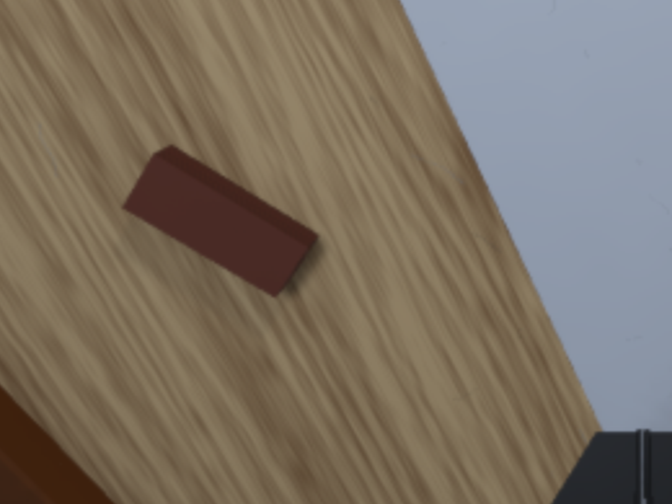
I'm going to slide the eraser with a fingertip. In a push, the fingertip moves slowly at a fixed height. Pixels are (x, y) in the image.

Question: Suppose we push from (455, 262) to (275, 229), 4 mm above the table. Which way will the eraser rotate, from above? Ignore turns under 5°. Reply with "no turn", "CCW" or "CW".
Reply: no turn
